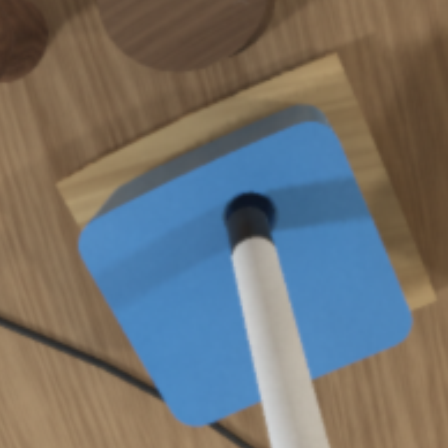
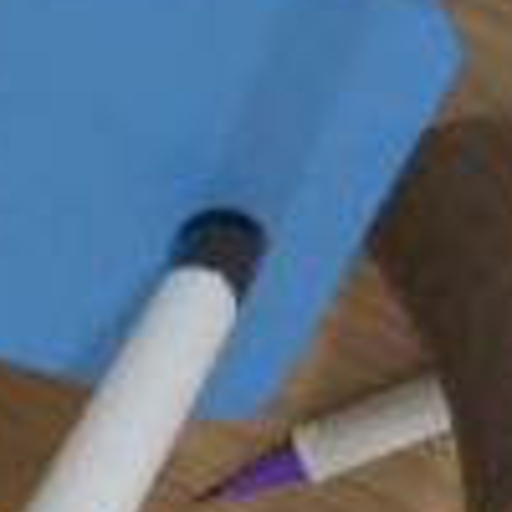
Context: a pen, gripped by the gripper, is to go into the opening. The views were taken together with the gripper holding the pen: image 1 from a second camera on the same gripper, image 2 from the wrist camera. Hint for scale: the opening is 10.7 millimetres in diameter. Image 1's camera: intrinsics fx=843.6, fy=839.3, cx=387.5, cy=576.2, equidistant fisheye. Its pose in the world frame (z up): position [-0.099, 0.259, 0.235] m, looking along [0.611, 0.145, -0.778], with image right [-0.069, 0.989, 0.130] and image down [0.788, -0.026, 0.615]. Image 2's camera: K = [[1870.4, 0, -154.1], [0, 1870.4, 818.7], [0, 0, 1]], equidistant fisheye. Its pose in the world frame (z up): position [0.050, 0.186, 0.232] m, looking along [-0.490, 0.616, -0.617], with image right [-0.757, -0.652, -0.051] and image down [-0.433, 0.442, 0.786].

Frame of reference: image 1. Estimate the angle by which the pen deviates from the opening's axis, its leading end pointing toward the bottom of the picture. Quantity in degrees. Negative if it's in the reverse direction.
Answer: -20
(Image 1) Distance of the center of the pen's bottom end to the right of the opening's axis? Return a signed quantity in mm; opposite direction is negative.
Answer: -0.9
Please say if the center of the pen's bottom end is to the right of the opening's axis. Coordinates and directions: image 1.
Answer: no
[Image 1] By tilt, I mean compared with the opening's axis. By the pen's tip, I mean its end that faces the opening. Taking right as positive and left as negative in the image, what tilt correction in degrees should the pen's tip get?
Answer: 7°
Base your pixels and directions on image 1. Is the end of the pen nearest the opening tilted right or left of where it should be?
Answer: left
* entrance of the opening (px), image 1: (250, 216)
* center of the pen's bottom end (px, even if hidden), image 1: (246, 222)
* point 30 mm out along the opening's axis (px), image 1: (247, 252)
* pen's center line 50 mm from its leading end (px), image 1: (283, 376)
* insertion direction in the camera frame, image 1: [-0.13, -0.61, 0.78]
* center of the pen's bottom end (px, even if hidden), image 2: (223, 254)
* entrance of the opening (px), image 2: (219, 249)
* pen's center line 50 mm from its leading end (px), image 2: (99, 480)
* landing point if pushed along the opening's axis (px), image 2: (220, 241)
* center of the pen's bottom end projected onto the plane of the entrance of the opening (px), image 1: (246, 219)
